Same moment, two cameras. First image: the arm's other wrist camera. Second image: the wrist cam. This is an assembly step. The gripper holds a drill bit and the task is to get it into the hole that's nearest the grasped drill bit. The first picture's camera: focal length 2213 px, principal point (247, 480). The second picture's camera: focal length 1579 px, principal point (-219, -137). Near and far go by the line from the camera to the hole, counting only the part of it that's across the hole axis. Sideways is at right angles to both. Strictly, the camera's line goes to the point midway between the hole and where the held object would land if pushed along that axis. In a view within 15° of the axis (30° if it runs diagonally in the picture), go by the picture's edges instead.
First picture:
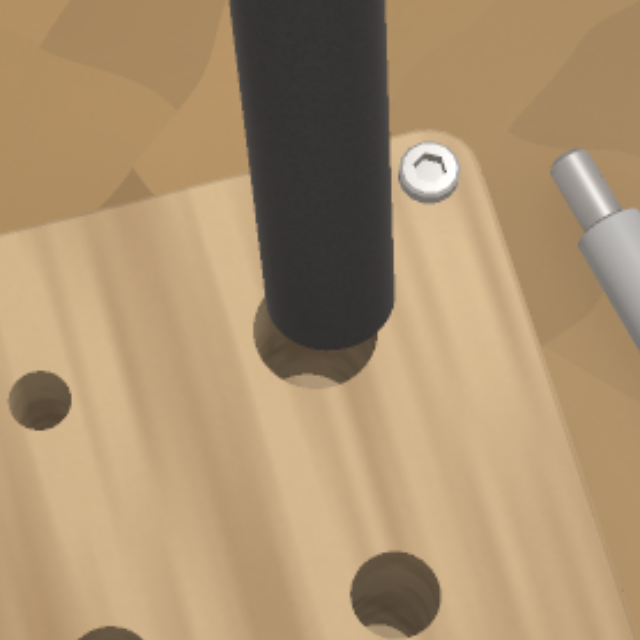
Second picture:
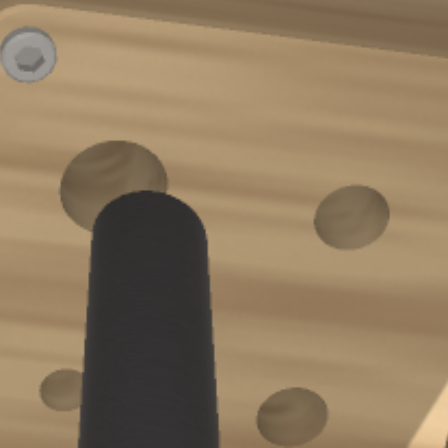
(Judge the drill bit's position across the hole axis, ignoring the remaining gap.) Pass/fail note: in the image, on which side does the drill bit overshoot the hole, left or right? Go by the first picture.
Right
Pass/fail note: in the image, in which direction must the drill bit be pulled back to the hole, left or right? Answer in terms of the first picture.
Left
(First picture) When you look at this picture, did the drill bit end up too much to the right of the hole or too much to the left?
right
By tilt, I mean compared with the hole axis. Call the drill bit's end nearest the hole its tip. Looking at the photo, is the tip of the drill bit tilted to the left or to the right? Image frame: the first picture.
To the right.
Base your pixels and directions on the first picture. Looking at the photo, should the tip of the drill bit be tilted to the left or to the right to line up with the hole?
To the left.
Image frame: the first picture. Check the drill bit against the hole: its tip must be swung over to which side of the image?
Left
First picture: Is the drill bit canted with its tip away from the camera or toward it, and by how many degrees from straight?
Tip toward the camera, 11.3°
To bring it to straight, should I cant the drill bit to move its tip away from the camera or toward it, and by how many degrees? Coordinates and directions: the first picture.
Tip away from the camera, 11.3°
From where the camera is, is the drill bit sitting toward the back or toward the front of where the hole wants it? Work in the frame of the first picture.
front
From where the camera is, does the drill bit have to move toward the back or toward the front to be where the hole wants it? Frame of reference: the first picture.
back
